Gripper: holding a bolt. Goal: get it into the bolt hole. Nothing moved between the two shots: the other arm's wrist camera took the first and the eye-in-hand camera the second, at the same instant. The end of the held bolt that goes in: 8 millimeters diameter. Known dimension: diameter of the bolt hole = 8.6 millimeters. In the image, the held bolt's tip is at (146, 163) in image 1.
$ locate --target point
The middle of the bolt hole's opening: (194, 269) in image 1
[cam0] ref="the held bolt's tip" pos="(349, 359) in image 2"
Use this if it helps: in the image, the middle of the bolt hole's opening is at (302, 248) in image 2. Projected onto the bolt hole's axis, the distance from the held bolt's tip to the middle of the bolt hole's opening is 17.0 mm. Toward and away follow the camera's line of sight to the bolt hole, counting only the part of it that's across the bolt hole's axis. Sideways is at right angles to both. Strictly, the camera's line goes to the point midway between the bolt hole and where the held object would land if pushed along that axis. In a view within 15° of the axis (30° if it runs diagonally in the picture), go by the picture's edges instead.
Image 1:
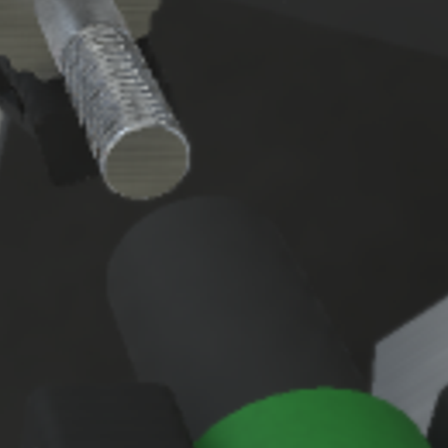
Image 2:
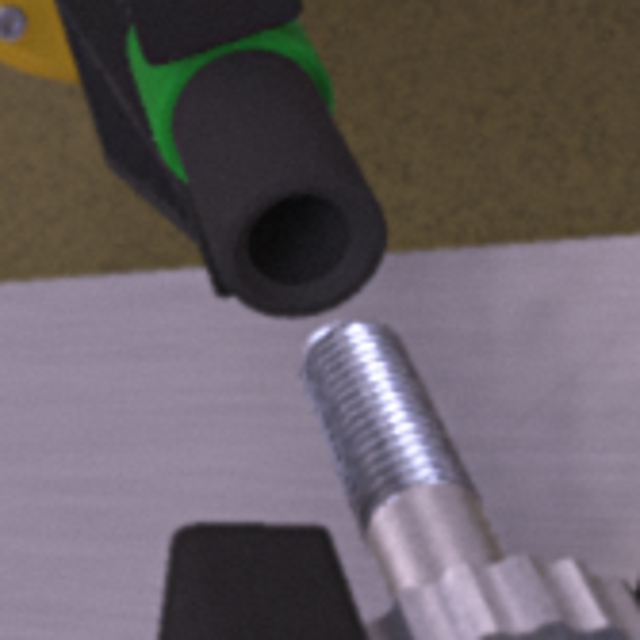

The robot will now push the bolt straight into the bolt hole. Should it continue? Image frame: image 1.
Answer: Yes. It's lined up and straight, so slide it straight in.
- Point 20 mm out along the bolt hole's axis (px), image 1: (137, 147)
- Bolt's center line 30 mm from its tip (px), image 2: (466, 621)
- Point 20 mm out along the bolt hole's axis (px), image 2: (360, 379)
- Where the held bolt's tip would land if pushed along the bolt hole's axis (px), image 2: (302, 250)
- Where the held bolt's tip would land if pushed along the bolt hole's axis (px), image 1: (195, 268)
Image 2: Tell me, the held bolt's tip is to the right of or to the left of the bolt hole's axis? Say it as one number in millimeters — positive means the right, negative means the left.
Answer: -0.1
